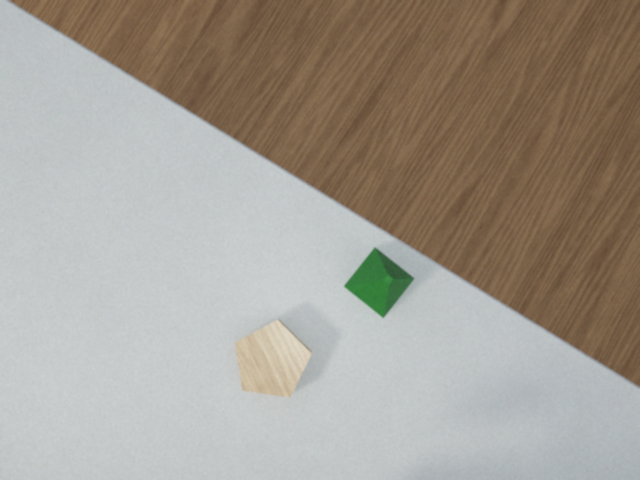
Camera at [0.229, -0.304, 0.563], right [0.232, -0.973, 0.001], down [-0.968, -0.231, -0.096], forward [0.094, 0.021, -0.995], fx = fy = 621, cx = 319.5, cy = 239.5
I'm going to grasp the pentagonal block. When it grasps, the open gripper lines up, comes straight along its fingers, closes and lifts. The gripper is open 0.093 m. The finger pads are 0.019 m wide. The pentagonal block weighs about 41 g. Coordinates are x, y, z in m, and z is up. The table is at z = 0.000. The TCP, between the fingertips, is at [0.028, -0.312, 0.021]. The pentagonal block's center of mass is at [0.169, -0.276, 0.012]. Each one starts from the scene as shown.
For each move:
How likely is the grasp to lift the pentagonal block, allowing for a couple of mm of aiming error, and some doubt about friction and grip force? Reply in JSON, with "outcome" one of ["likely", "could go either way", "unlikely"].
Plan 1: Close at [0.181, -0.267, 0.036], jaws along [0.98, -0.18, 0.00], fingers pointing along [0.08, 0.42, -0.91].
{"outcome": "unlikely"}
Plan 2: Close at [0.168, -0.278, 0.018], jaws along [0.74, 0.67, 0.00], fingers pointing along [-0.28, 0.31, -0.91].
{"outcome": "likely"}
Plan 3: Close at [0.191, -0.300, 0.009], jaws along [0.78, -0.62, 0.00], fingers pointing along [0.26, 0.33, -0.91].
{"outcome": "unlikely"}
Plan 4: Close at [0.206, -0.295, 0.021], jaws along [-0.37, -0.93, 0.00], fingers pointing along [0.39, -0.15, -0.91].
{"outcome": "unlikely"}
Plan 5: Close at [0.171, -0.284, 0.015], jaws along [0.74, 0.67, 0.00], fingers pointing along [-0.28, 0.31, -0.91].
{"outcome": "likely"}
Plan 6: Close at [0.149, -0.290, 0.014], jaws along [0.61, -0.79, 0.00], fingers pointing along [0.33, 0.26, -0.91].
{"outcome": "unlikely"}
